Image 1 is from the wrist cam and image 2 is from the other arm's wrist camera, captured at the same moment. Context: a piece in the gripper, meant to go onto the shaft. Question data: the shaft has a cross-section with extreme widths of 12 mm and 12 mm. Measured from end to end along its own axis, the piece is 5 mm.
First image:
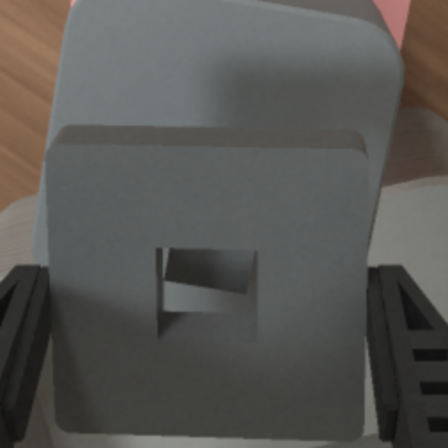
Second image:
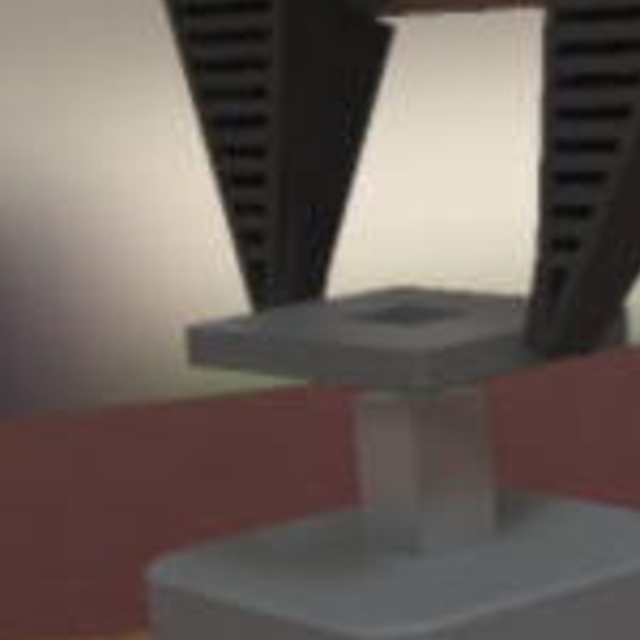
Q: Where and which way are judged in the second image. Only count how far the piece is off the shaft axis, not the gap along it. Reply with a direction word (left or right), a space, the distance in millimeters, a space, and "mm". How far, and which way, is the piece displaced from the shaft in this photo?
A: left 0.7 mm
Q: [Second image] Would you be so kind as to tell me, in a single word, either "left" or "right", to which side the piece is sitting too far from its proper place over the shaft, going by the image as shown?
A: left
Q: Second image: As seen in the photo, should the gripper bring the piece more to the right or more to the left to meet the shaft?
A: It should bring it more to the right.
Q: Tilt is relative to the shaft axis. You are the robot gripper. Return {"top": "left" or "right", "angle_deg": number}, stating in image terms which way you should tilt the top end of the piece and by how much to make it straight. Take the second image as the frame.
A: {"top": "left", "angle_deg": 2}
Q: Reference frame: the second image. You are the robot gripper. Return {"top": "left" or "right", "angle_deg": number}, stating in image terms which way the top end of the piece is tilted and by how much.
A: {"top": "right", "angle_deg": 2}
